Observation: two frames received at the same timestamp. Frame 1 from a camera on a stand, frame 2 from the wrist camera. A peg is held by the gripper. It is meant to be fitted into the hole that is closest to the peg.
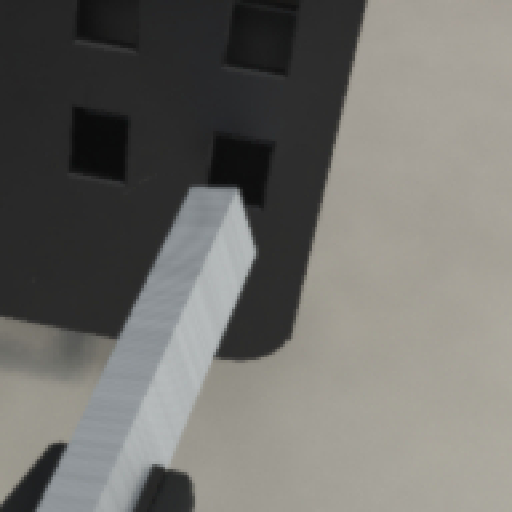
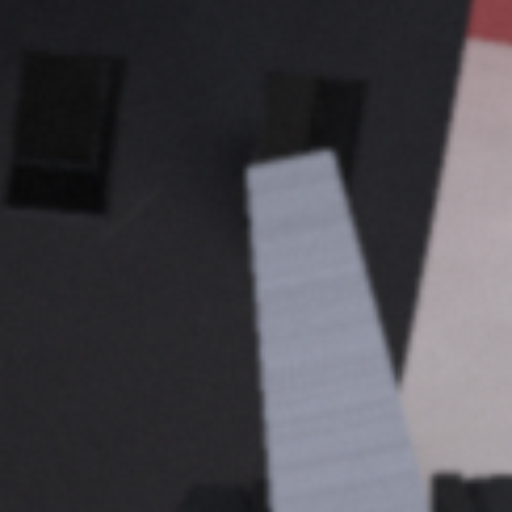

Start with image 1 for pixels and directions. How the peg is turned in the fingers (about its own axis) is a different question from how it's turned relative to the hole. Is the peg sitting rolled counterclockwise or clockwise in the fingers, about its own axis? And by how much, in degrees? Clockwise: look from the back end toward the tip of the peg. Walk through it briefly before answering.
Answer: Across its tip, its midline runs from (205, 217) to (245, 218)
Square in the fingers, that would run from (204, 214) to (245, 221)
So it's rolled about 11° counterclockwise
Answer: counterclockwise, 11 degrees
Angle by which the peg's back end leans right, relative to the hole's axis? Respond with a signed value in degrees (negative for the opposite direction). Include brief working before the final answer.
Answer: Tip at (225, 218)
50 mm back along its center line: (133, 423)
If it were straight, that would be at (181, 437)
The difference has a component of 48.9 px left
At about 6.15 px/mm, that's 48.9 / 6.15 = 8.0 mm
Its back end leans asin(8.0 / 50) = 9° that way, so its tip points right
Answer: -9
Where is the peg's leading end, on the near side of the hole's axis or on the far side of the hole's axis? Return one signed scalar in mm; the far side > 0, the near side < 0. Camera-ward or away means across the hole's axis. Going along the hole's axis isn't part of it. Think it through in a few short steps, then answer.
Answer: Image 1: tip at (225, 218), hole at (238, 172)
Image 2: tip at (304, 227), hole at (306, 158)
Let g be the gap along the axis, d the offset away from image 1's camera, and s the offset to the right in image 1
s ≈ -0.7 mm
In image 1 it looks 8.9 mm out along the axis: 0.7 g + 0.71 d = 8.9
In image 2 it looks -4.5 mm across the axis (right is positive): -0.69 d + 0.72 s = -4.5
Solving: g = 6.8 mm, d = 5.8 mm
Answer: 5.8
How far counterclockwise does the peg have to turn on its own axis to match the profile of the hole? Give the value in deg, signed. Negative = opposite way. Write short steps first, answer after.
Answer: Across its tip, its midline runs from (205, 217) to (245, 218)
Matched to the hole, that would run from (204, 211) to (245, 224)
So it's rolled about 20° counterclockwise
Answer: -20
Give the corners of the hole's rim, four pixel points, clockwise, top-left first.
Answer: (214, 132), (273, 143), (260, 209), (205, 199)
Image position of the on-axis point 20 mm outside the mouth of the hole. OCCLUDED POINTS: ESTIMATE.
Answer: (222, 249)
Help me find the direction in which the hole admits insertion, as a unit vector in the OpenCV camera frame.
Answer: [0.19, -0.68, 0.71]
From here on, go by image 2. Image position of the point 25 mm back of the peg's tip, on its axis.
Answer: (319, 315)
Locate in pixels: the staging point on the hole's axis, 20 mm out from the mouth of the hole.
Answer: (350, 219)
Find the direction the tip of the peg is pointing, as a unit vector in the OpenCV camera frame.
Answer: [0.01, -0.20, 0.98]
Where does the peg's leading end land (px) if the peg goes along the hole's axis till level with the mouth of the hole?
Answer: (290, 206)
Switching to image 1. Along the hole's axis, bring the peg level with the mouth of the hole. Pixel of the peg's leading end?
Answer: (230, 192)
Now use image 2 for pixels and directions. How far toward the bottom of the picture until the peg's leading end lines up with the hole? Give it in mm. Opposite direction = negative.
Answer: -5.6
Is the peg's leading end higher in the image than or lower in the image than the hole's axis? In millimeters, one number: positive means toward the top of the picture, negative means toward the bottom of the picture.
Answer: -5.6
